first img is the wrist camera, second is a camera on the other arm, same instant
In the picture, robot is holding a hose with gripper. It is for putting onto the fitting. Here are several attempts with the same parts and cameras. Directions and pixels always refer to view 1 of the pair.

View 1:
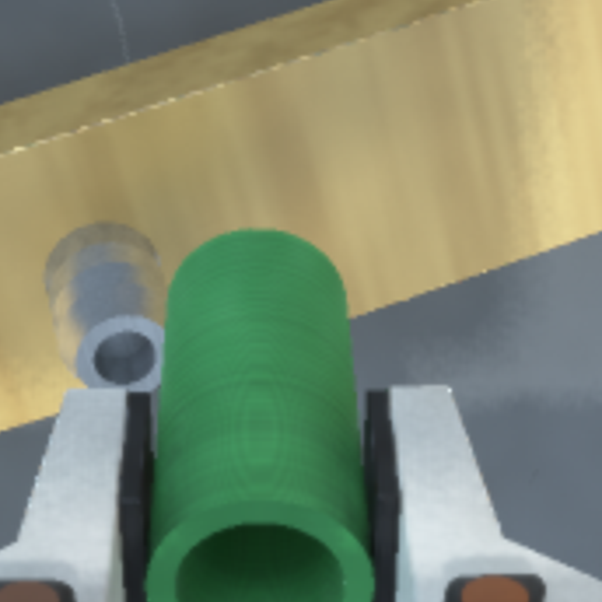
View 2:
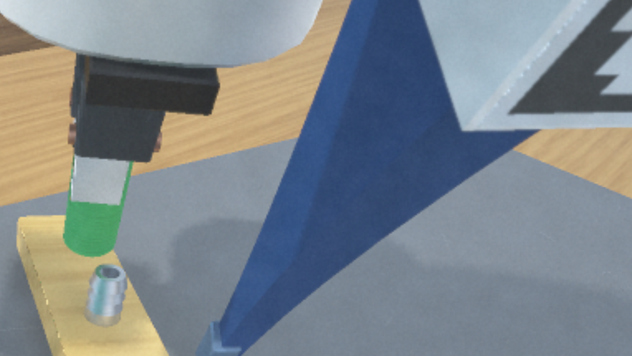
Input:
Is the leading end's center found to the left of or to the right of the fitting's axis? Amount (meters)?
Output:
Right, 0.0142 m

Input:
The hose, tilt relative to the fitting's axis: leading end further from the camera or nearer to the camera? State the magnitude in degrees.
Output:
Further, 3.2°

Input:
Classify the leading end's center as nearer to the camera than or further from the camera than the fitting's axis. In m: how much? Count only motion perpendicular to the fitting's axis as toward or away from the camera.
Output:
Nearer, 0.0037 m
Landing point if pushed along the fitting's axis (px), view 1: [248, 285]

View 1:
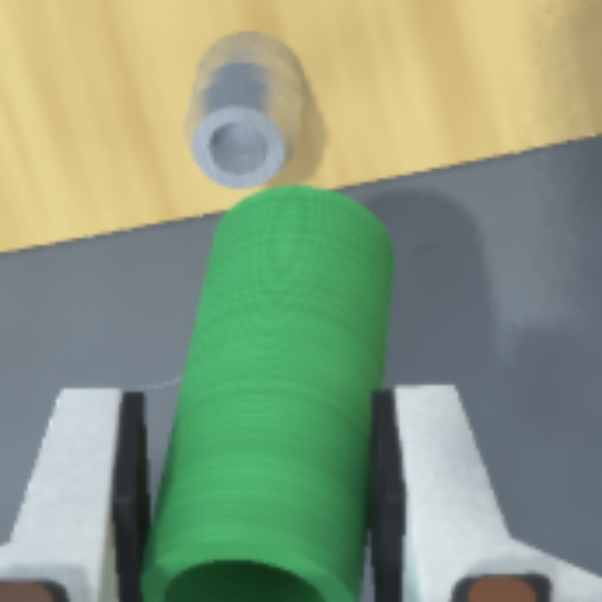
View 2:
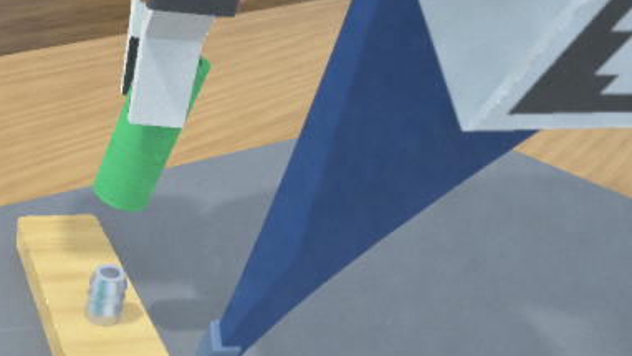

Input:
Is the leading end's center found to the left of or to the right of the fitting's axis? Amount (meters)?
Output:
Right, 0.0082 m

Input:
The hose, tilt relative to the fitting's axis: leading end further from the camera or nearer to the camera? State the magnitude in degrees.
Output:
Nearer, 11.7°

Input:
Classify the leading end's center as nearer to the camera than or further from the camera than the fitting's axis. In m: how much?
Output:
Nearer, 0.0015 m
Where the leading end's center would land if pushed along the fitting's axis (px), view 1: [314, 146]

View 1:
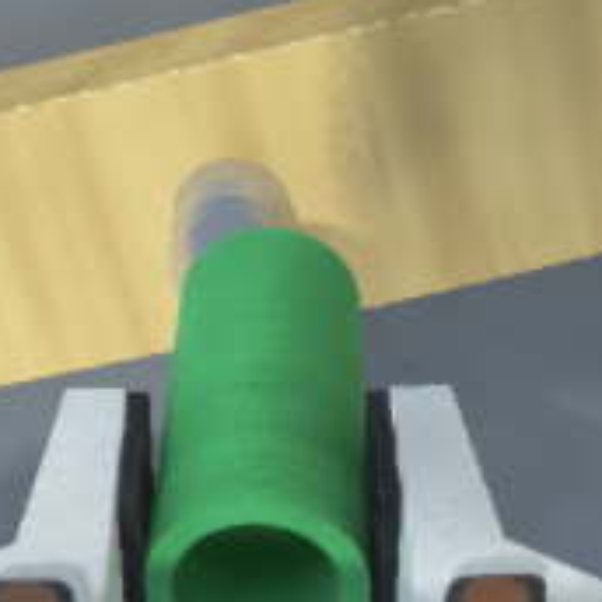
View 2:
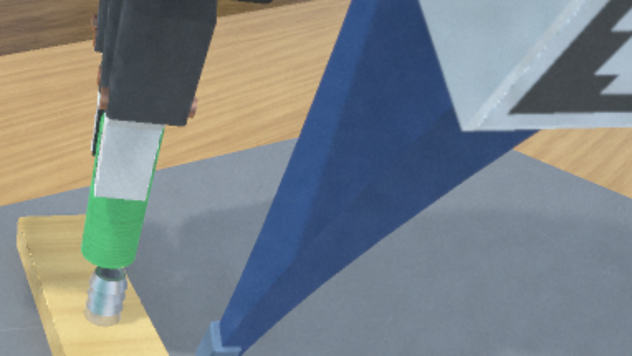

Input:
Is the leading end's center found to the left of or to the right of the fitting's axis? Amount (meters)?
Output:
Right, 0.0040 m

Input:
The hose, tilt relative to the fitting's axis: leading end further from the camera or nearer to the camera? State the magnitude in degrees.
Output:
Nearer, 0.3°

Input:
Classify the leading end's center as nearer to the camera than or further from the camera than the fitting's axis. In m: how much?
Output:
Nearer, 0.0014 m
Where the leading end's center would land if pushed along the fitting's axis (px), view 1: [269, 279]

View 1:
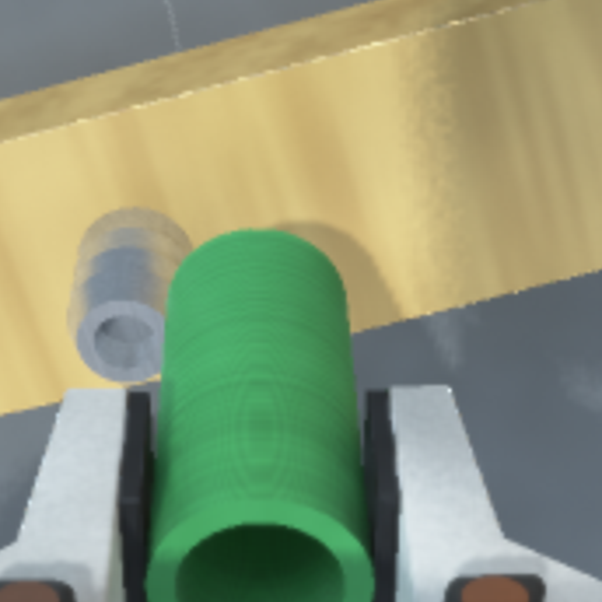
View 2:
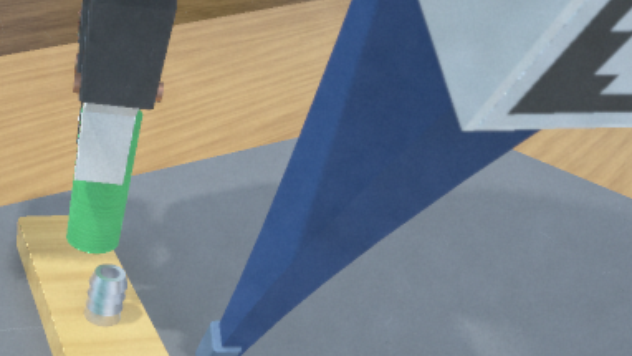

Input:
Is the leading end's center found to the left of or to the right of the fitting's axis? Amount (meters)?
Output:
Right, 0.0130 m

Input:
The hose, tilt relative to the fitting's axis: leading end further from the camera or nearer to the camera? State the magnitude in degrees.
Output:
Further, 0.1°

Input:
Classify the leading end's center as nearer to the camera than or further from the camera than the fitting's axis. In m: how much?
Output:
Nearer, 0.0075 m
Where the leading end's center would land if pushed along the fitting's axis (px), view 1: [257, 289]

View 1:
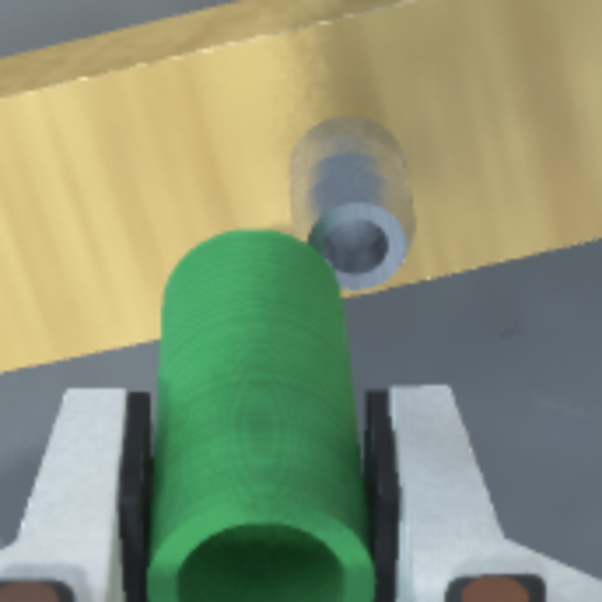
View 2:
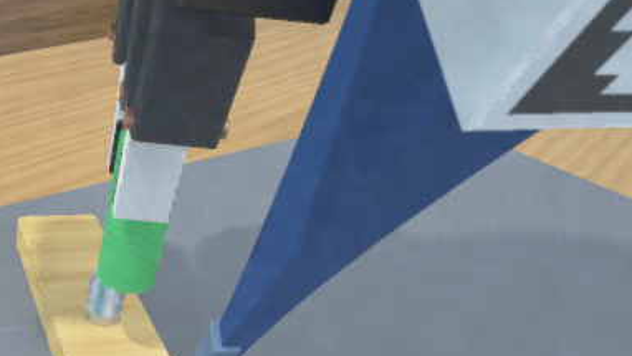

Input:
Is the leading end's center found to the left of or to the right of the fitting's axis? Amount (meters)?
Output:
Left, 0.0108 m

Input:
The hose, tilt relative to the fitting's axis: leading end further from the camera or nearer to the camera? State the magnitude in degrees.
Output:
0.0°

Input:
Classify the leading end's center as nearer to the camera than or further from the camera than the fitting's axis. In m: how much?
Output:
Further, 0.0025 m
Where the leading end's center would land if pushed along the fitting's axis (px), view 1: [251, 275]
